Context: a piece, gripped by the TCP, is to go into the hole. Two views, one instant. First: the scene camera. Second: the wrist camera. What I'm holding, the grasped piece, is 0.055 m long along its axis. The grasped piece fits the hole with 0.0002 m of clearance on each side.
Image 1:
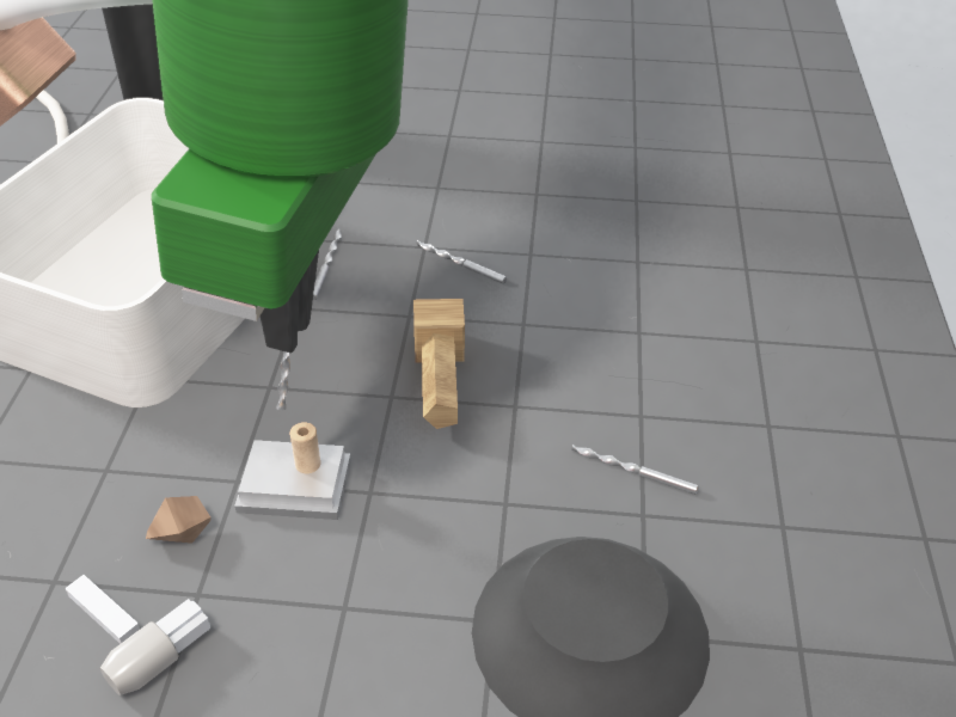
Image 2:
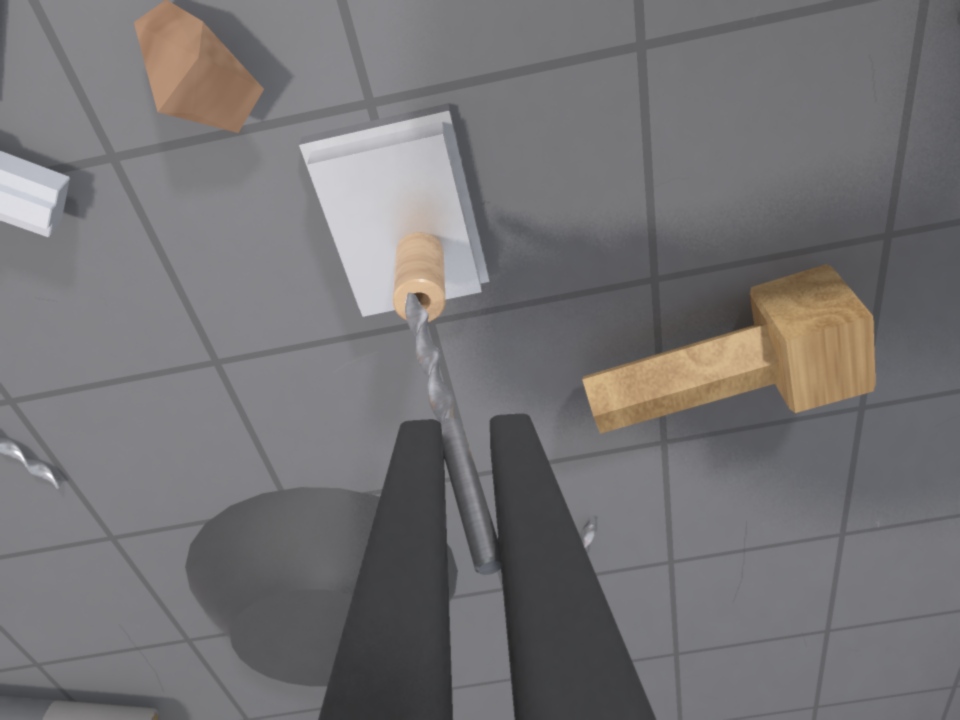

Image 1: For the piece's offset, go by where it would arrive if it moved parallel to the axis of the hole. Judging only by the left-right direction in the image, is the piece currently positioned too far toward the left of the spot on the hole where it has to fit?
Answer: Yes
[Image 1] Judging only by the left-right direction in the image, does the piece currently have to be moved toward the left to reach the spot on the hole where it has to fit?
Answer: No
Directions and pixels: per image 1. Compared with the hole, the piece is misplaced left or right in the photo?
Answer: Left
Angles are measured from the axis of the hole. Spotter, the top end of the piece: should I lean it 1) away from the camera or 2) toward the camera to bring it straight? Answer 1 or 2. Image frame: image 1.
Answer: 2
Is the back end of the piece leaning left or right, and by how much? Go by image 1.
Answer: Right, 12°
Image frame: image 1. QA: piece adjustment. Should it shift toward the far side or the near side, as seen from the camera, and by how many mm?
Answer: Near side, 3 mm
